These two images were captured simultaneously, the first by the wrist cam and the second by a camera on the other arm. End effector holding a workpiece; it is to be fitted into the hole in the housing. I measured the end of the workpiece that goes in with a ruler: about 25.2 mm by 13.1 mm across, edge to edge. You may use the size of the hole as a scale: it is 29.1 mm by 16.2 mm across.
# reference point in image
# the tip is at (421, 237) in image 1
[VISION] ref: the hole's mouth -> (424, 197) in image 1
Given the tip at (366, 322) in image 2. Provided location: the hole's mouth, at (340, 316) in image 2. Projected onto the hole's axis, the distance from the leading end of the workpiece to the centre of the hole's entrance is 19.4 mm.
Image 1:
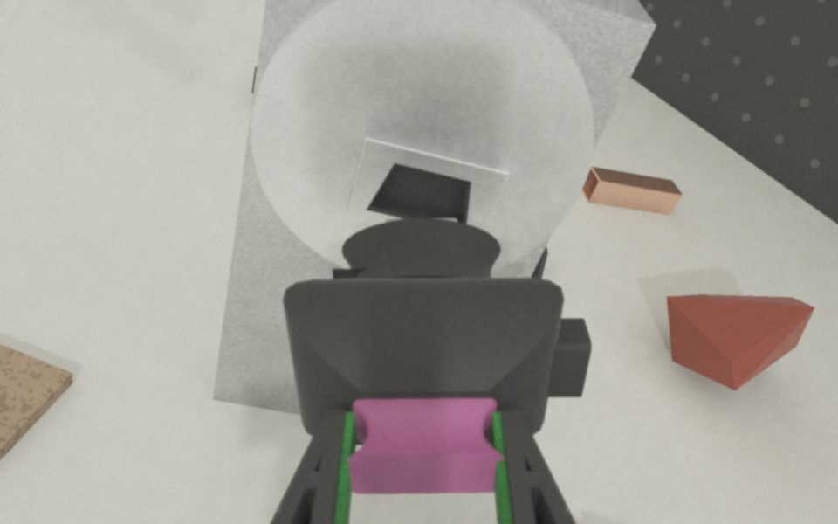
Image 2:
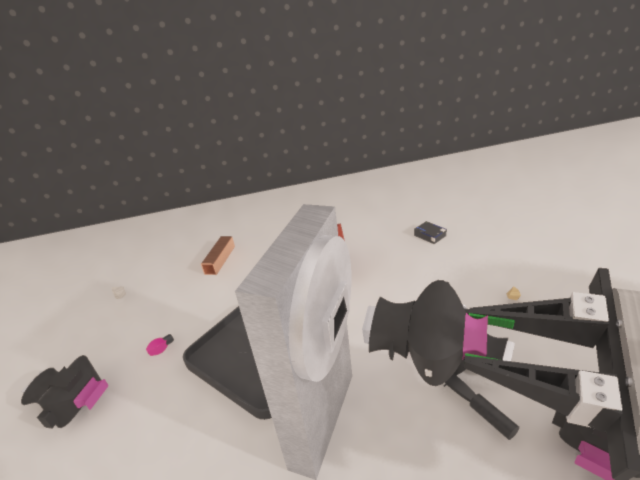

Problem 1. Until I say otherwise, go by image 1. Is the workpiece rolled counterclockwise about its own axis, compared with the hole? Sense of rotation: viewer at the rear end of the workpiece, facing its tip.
Yes

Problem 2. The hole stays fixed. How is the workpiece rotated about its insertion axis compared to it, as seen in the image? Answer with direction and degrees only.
counterclockwise 16 degrees

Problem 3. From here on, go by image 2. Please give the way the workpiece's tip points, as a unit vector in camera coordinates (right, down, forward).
[-0.93, -0.06, 0.37]

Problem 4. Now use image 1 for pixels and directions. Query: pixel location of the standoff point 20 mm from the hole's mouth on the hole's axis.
(424, 238)

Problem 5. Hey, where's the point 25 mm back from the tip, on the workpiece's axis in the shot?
(422, 295)

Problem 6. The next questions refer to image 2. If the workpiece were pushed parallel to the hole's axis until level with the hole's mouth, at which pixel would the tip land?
(339, 317)

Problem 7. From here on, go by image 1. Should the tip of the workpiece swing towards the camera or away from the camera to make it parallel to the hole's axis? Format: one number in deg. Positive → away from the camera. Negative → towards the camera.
-2

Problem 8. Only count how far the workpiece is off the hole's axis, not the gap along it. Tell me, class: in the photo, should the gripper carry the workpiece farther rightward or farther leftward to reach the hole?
It should carry it farther rightward.

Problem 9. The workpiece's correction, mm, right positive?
1.0 mm

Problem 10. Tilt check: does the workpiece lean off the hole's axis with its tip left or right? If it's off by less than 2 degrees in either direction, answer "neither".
neither

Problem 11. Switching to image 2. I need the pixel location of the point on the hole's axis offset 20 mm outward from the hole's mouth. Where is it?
(367, 320)

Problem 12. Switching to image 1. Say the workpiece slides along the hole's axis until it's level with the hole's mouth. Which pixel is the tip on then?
(421, 198)

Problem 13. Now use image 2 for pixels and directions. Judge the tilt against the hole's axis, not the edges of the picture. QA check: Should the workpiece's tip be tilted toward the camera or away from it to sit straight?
The tip should be tilted 2° toward the camera.

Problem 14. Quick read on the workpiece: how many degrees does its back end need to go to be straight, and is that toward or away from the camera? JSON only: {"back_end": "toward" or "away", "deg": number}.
{"back_end": "away", "deg": 2}
